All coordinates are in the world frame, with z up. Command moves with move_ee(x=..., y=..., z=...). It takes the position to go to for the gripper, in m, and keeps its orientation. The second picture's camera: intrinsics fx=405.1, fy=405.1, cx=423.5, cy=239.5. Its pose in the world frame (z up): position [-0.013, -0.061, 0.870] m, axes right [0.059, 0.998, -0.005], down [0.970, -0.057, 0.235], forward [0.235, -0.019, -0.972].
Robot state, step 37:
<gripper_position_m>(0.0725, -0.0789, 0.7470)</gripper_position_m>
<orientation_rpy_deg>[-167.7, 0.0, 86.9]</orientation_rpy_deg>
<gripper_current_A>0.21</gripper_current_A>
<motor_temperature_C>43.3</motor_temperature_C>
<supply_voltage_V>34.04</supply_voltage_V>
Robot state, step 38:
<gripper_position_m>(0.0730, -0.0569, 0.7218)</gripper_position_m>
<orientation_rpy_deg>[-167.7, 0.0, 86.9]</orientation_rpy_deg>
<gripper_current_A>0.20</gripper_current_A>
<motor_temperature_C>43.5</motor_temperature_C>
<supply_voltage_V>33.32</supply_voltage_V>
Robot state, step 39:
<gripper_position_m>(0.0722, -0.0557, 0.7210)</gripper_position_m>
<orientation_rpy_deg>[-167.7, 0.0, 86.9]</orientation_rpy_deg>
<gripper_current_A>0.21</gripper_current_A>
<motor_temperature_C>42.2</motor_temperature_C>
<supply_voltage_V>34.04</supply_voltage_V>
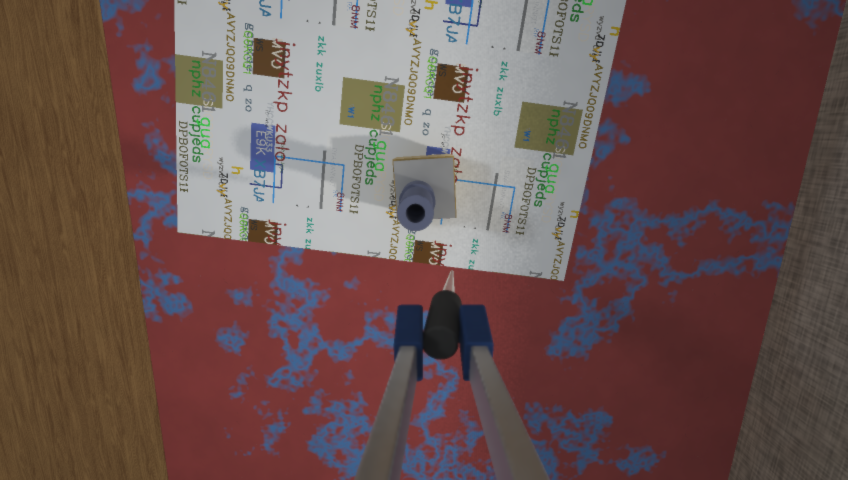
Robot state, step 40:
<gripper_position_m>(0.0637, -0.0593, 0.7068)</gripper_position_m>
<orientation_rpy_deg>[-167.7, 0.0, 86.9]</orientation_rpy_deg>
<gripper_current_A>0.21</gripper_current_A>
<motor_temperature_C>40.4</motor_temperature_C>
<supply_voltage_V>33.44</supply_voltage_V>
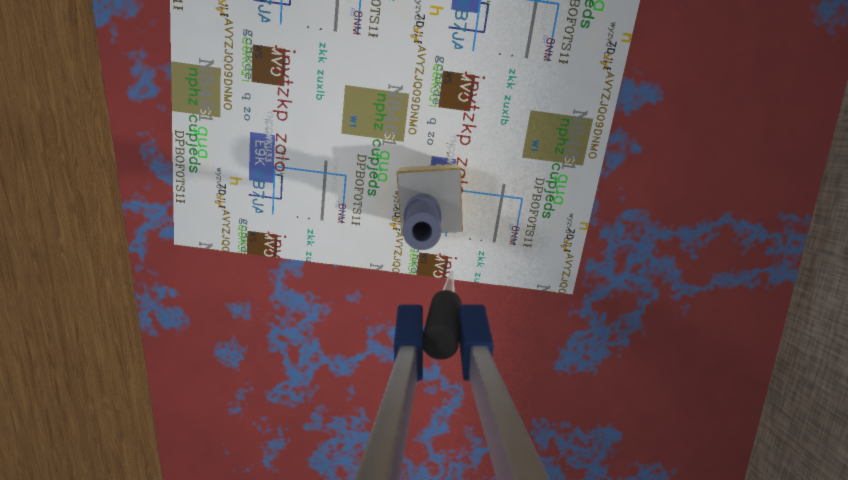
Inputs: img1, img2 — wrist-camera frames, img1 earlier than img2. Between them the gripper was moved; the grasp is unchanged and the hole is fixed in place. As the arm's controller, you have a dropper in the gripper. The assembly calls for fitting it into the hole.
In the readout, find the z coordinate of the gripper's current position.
0.7068 m
